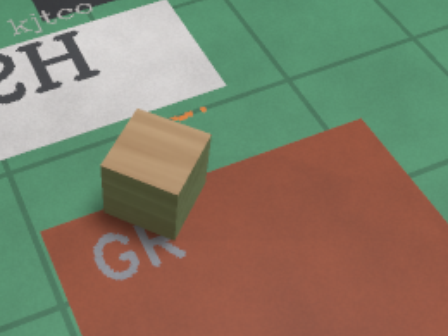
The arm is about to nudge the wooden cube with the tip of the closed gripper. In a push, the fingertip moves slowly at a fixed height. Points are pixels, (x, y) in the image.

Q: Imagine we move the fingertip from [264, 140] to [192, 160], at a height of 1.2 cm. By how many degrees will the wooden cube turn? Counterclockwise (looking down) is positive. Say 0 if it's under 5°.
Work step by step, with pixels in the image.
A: In the image, it goes mostly left.
The center of mass is at [155, 174].
The push's line passes through the center of mass.
Pushing left, through the center of mass, slides it with almost no turn.
Answer: 0
